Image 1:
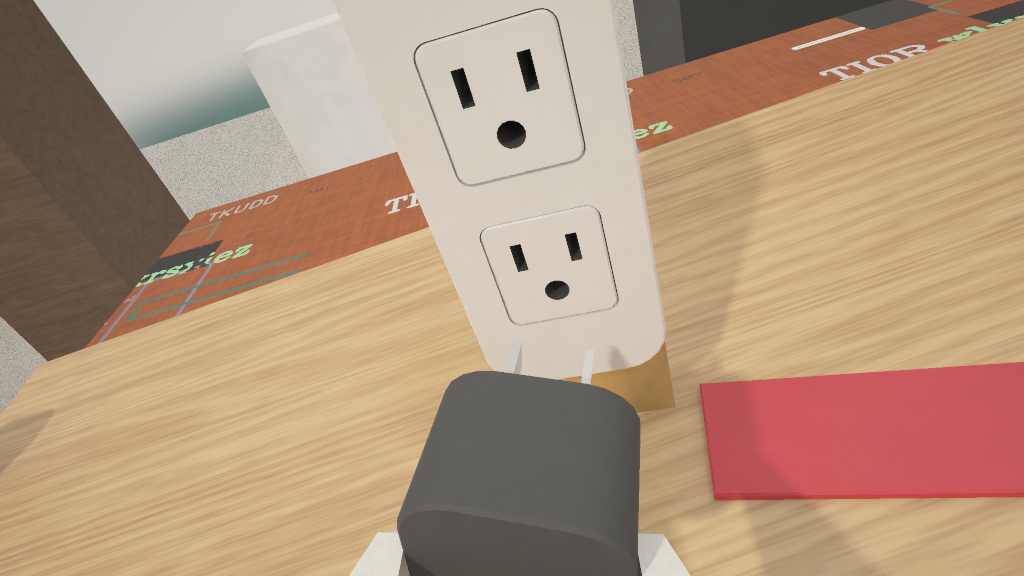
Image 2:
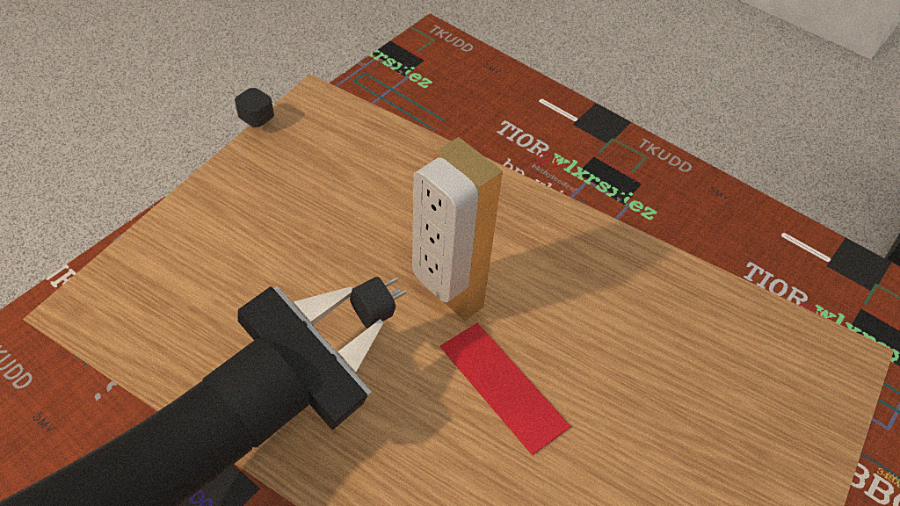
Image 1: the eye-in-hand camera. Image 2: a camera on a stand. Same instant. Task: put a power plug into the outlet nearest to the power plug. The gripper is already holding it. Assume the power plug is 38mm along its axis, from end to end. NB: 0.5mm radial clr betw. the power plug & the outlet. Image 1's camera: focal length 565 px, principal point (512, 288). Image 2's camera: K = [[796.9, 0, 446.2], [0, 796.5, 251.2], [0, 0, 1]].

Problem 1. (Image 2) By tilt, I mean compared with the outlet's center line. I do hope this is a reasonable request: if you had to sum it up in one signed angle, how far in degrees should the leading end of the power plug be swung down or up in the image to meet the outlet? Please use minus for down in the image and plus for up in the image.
+7.7°
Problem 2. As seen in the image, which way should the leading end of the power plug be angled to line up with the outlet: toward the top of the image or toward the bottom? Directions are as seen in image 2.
top
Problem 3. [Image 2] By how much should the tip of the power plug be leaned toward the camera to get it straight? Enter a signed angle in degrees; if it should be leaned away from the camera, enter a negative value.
-3.4°
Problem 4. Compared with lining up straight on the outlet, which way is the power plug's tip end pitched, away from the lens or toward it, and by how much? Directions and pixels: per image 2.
Toward the lens, 3.4°
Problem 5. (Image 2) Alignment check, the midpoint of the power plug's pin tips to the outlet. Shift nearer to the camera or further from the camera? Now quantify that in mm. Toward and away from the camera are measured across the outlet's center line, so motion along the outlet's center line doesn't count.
0.0 mm
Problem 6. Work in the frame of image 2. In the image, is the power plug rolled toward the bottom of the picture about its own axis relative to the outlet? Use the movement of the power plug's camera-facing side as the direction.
yes
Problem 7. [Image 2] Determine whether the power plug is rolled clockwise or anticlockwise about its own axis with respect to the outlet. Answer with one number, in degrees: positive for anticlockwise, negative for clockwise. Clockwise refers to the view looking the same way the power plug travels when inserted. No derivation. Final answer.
-15.4
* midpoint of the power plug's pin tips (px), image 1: (552, 375)
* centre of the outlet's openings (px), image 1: (551, 270)
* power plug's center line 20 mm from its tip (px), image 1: (534, 468)
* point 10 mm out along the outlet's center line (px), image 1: (551, 297)
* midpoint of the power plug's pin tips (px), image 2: (400, 287)
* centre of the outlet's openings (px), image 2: (431, 266)
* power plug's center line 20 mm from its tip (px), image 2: (379, 299)
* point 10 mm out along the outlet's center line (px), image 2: (422, 272)
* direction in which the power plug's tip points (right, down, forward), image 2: [0.82, -0.43, 0.39]
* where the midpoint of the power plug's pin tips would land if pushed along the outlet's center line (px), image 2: (431, 266)
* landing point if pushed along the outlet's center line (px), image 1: (551, 270)
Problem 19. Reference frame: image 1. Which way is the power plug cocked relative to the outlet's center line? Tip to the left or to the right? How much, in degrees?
right, 8.3°
